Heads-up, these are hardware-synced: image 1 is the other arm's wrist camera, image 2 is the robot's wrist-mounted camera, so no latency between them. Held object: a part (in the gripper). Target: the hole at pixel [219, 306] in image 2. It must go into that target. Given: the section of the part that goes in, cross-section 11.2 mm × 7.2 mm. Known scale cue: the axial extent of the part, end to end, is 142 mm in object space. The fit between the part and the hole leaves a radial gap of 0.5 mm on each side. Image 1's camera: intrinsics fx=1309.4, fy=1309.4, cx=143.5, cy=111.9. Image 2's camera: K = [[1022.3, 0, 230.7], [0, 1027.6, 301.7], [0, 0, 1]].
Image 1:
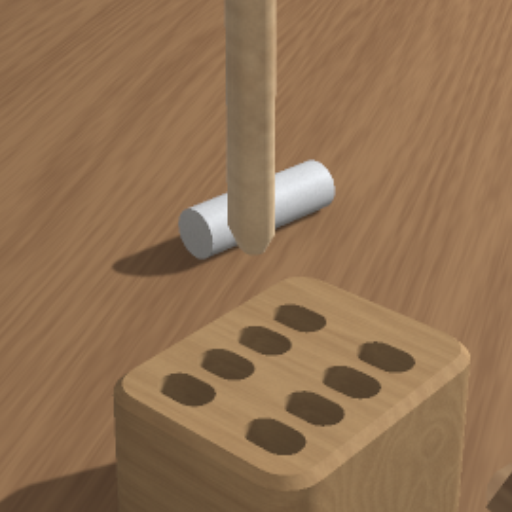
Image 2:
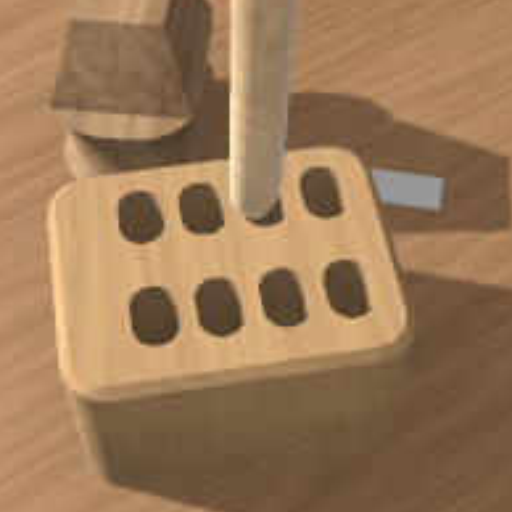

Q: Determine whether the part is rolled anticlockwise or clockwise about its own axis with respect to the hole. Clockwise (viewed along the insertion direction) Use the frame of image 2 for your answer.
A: Clockwise
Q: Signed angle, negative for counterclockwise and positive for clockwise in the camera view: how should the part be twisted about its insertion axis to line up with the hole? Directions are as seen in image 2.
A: -24°
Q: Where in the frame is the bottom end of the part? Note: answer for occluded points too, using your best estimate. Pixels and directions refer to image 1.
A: [251, 246]
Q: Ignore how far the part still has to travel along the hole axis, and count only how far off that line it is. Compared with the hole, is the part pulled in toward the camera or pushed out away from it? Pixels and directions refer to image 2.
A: Pushed out
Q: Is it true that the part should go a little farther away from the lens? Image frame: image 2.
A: No
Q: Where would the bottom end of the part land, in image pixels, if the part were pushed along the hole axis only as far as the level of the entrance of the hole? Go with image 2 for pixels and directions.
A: [254, 290]
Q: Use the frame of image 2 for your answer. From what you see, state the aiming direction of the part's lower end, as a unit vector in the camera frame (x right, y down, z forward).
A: [-0.01, 0.55, 0.84]
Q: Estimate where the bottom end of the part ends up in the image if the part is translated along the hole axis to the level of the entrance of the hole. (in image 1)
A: [250, 357]
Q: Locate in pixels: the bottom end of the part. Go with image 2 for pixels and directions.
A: [255, 201]
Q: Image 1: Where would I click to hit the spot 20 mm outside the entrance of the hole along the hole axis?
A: [263, 253]
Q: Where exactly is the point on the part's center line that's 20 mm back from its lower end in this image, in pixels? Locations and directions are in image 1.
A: [250, 152]
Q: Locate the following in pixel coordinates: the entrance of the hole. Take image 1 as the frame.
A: [263, 340]
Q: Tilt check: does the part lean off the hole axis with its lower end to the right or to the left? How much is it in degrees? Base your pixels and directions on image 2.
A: 1° left
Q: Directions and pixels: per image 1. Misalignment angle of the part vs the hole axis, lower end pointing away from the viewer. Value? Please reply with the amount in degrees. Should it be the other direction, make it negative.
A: 1
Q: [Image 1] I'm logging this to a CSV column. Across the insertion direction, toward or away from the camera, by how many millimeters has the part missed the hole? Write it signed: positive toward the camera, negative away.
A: 6
